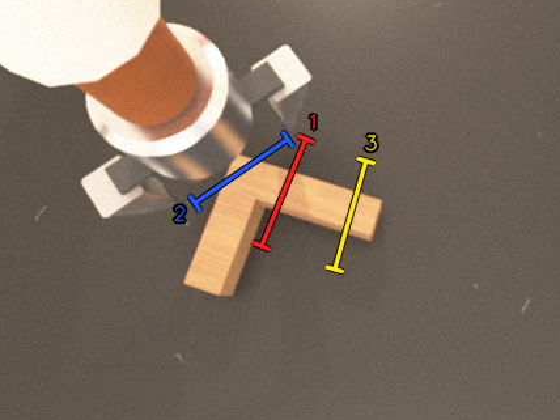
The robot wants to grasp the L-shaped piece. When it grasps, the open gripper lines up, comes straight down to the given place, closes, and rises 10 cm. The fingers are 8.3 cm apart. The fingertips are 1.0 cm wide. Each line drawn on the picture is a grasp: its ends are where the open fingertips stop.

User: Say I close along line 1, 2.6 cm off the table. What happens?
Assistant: It's held firmly, and lifts cleanly.
